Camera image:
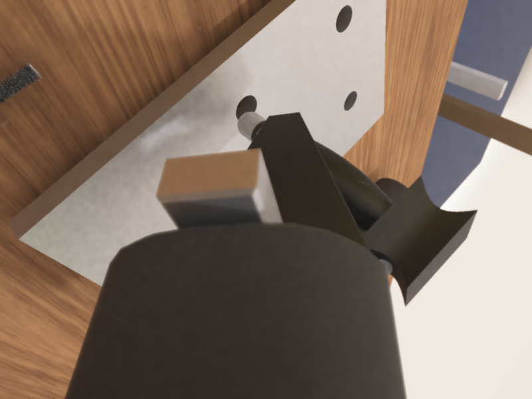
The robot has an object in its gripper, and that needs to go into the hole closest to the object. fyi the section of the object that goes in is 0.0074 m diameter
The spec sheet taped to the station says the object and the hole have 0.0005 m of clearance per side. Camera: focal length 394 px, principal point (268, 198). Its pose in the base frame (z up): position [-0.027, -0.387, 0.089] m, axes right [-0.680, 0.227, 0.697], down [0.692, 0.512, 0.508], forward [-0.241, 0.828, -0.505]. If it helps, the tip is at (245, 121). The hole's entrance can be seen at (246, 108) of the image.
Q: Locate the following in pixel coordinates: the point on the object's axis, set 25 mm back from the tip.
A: (307, 165)
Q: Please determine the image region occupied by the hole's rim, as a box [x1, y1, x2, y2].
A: [235, 95, 256, 121]
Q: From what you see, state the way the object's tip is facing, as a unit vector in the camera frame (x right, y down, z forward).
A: [-0.65, -0.55, 0.52]
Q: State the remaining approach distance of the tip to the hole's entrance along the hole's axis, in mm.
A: 5.0 mm
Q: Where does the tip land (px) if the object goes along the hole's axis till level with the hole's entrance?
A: (234, 114)
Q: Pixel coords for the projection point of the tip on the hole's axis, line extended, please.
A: (258, 115)
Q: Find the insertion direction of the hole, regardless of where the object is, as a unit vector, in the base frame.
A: [0.00, 0.00, -1.00]
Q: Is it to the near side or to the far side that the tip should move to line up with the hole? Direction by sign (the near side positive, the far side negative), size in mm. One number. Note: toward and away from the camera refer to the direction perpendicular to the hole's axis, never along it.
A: -3.6
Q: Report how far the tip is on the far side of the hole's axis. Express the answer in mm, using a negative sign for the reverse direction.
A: -3.6
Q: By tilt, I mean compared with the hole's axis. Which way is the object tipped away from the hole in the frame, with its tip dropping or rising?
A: rising
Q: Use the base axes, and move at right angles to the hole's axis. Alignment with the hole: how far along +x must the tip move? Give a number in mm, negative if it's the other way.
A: -4.6
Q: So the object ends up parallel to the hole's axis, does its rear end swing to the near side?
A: No
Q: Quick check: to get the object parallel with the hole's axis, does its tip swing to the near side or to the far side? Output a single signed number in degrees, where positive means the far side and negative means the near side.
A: -2
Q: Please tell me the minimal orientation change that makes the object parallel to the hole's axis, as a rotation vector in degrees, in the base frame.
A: [0, -4, 0]
